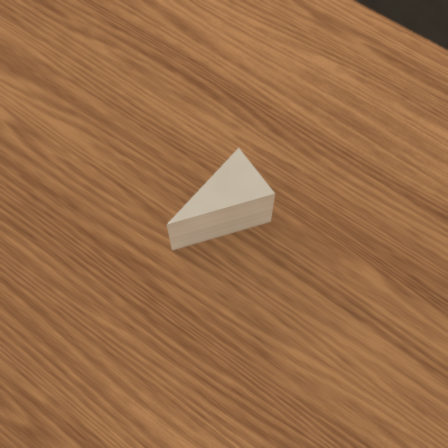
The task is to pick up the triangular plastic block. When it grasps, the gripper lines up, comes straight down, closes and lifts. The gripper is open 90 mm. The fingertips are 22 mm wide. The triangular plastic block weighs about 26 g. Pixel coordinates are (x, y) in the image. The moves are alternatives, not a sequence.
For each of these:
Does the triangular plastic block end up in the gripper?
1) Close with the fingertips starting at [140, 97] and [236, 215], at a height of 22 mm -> No
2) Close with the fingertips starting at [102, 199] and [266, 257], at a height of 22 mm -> Yes
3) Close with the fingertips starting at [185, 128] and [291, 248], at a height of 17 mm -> Yes
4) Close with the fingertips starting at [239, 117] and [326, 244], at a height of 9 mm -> No
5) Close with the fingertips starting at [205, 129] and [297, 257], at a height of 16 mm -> Yes
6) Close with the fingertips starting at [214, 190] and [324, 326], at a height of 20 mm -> No
